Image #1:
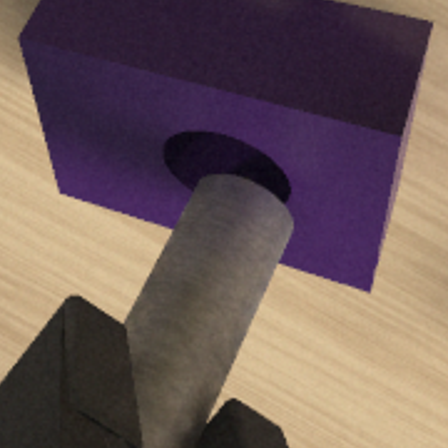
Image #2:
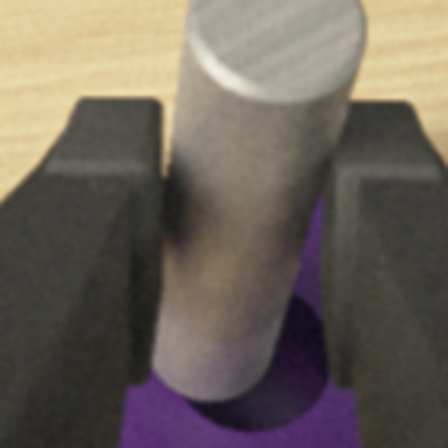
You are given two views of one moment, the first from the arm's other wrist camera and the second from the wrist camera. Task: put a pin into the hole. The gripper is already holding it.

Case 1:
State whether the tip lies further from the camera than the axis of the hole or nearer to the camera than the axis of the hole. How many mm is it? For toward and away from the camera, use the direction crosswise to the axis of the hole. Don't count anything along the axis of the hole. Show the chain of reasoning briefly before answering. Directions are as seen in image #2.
Image #2: tip at [208, 342], hole at [251, 355]
Image #1: tip at [245, 204], hole at [225, 172]
Let g be the gap along the axis, d the offset away from image #2's camera, and s the offset to the right in image #2
s ≈ -3.8 mm
In image #2 it looks 1.0 mm out along the axis: 0.37 g + 0.93 d + 0.03 s = 1.0
In image #1 it looks 2.4 mm out along the axis: 0.86 g + 0.47 d - 0.19 s = 2.4
Solving: g = 1.7 mm, d = 0.5 mm
=> 0.5 mm further
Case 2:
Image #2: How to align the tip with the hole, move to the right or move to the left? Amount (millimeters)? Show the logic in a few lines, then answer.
Tip at [208, 342], hole at [251, 355]
Gap along the axis ≈ 1.6 mm
Pushed straight in, it lands at [209, 349]
Its miss has a component of 42.4 px to the left
Scale that way ≈ 11.1 px/mm
Offset = 42.4 / 11.1 = 3.8 mm
=> 3.8 mm right
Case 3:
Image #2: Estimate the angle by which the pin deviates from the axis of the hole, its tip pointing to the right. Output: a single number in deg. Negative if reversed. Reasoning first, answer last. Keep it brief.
Tip at [208, 342]
50 mm back along its center line: [275, 33]
If it were straight, that would be at [198, 29]
The difference has a component of 76.8 px to the right
At about 16.33 px/mm, that's 76.8 / 16.33 = 4.7 mm
Its tail end leans asin(4.7 / 50) = 5° that way, so its tip points to the left
=> -5
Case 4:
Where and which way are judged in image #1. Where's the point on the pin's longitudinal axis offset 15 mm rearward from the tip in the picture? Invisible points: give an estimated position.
[190, 318]
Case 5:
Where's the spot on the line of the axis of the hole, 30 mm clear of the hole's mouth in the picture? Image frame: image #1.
[123, 431]
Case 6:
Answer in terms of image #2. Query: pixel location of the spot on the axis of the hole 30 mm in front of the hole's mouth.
[256, 200]
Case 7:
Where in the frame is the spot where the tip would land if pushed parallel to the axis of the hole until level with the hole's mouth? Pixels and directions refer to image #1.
[250, 192]
